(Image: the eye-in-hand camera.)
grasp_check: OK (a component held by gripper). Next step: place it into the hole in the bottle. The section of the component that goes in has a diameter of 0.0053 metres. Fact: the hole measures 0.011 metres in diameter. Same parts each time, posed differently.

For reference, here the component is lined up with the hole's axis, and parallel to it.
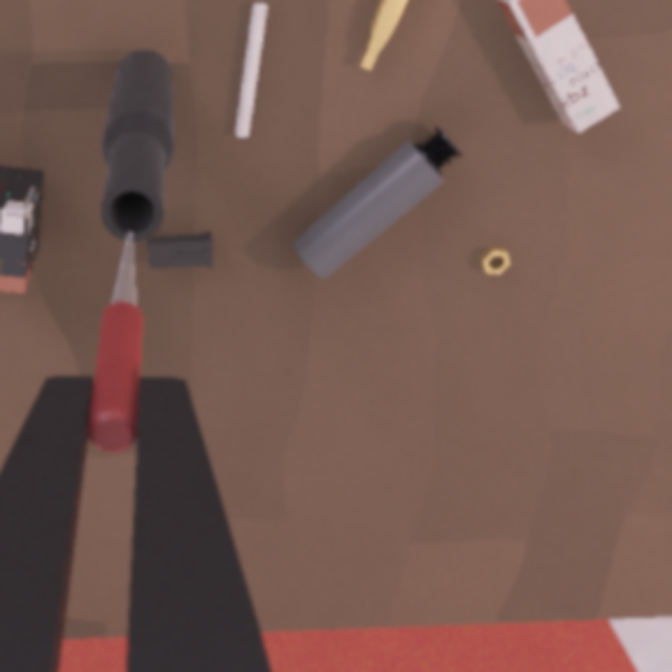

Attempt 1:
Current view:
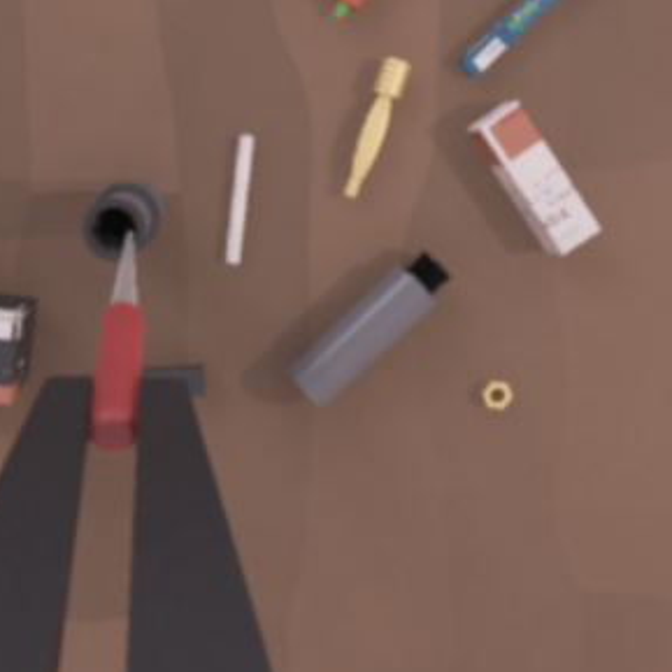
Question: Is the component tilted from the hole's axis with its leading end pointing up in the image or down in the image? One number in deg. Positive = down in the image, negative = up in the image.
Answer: -18

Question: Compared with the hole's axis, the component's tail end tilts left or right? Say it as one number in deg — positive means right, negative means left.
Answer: 1

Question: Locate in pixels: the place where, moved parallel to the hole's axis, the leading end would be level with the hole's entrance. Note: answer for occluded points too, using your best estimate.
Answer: (132, 230)

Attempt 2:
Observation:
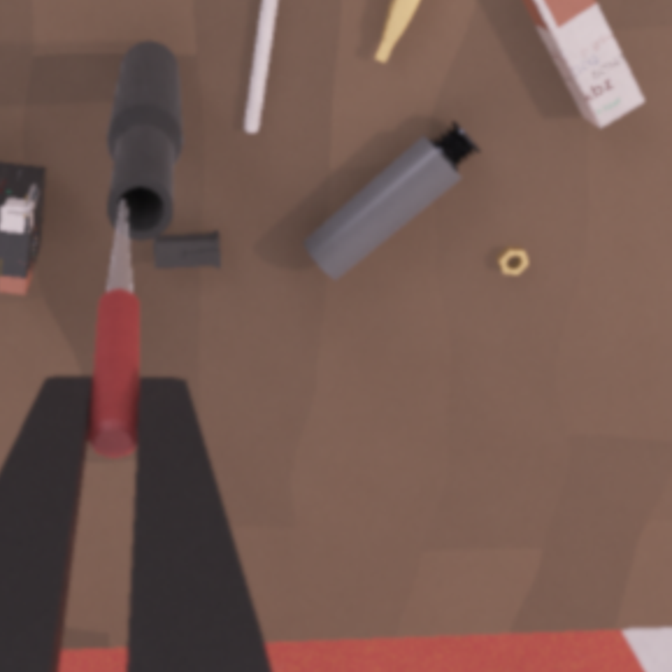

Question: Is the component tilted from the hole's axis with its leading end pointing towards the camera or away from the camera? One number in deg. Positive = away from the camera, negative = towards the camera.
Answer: -6

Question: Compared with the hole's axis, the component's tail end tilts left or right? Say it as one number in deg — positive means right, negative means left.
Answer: 2

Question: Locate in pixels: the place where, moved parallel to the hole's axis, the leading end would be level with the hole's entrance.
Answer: (123, 198)

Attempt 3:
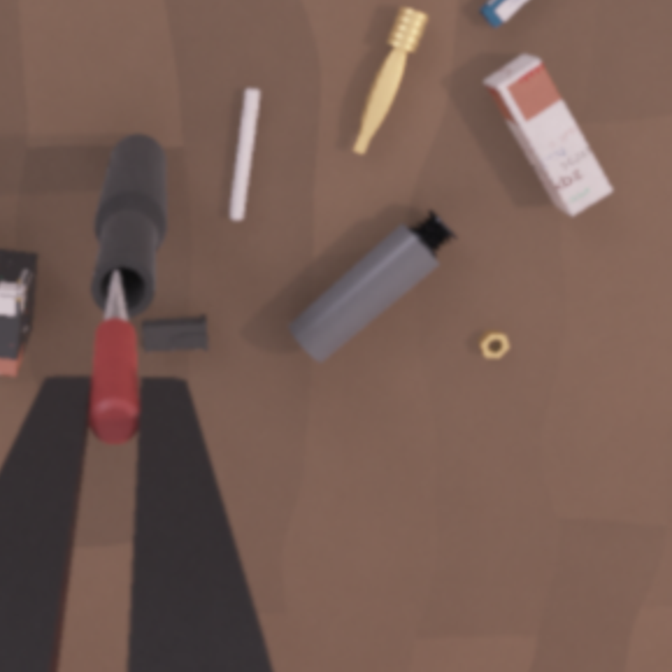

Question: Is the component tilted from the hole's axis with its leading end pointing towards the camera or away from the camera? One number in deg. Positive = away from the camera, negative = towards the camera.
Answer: 3

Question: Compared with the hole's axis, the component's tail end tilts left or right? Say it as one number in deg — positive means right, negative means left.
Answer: 2

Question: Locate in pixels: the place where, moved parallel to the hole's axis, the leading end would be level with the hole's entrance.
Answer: (116, 269)

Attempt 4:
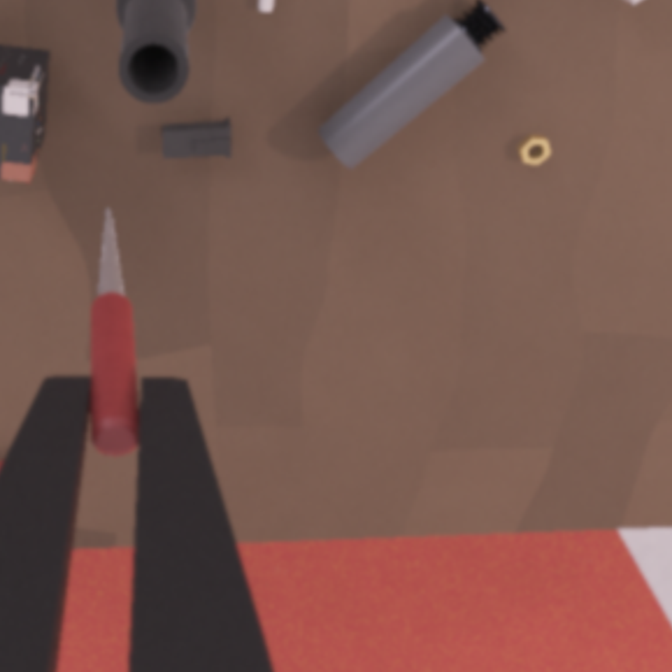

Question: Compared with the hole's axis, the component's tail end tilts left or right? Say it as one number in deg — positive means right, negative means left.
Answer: 4

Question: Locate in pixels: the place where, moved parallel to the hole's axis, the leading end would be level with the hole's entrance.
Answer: (110, 198)

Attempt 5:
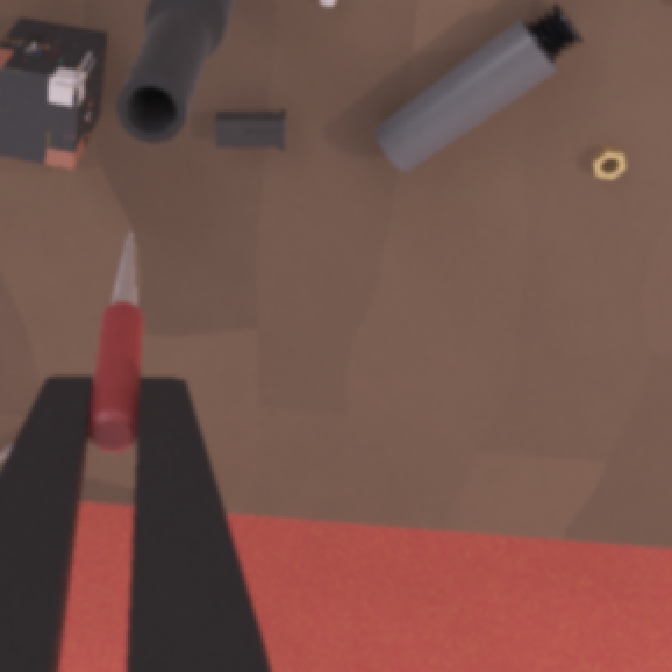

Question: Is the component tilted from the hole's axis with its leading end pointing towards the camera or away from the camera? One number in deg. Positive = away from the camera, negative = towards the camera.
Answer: 12

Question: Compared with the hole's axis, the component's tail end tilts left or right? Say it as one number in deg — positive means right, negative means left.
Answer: 5

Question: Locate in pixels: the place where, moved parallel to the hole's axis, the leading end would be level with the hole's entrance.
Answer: (134, 222)

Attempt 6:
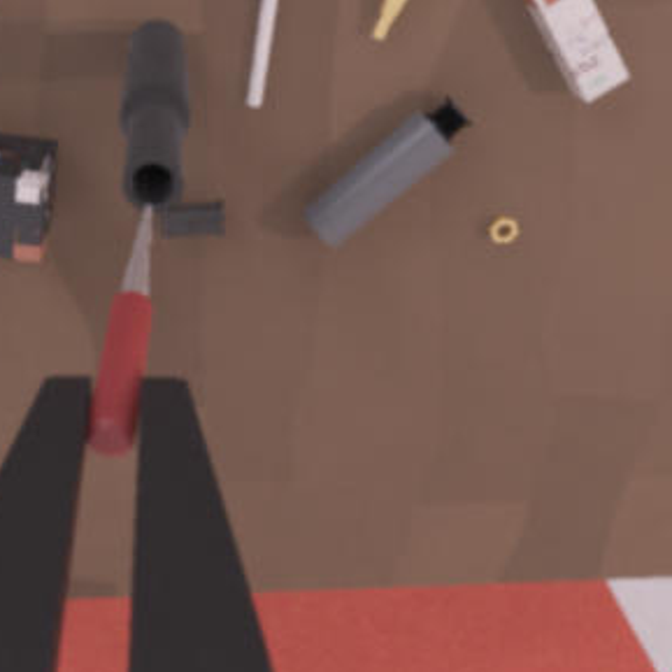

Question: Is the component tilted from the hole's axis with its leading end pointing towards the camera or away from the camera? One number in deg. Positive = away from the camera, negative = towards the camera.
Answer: -4

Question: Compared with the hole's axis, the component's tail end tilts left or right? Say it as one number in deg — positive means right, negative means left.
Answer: -3

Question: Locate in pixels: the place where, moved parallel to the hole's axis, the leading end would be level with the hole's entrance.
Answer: (150, 171)

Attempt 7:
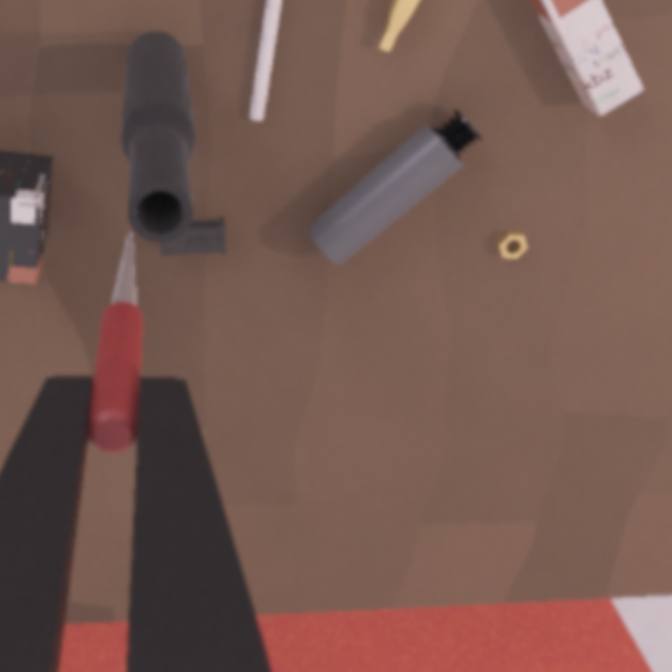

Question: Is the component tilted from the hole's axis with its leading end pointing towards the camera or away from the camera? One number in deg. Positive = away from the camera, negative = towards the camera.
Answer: 2

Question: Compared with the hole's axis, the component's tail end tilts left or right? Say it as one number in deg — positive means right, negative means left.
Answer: -1

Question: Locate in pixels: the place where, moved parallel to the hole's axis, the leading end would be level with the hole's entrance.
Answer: (130, 222)
